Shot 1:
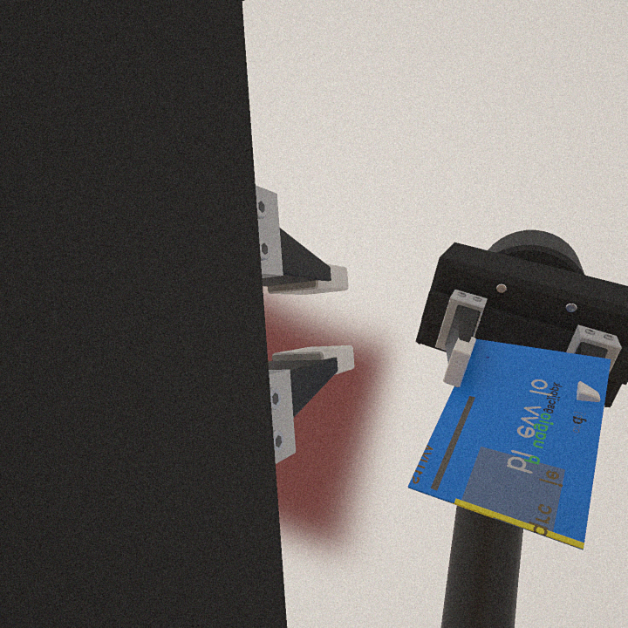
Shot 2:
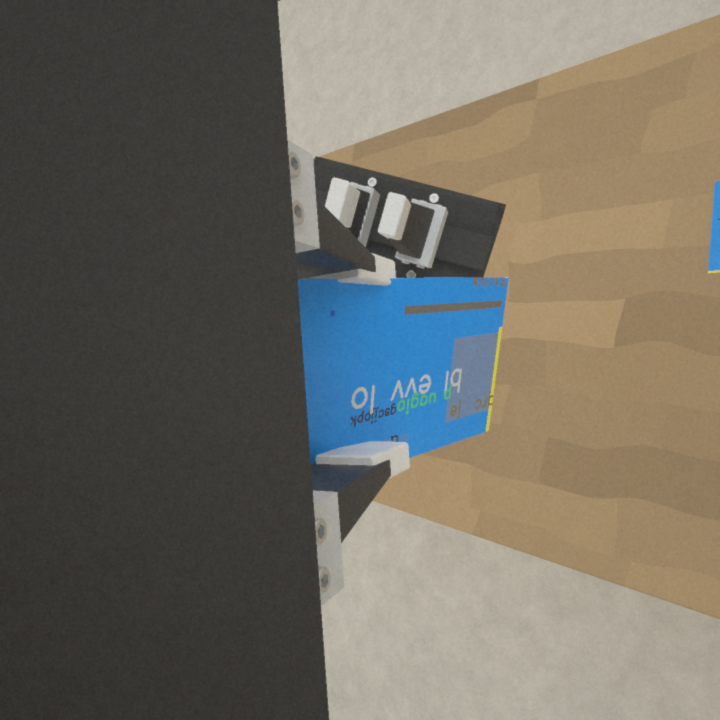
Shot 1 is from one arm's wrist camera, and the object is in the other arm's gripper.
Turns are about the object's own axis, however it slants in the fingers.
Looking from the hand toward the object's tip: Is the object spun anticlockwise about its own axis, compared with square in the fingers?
No
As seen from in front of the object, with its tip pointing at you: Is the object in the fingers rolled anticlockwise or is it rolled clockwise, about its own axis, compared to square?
Anticlockwise
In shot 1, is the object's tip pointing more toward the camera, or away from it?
Toward
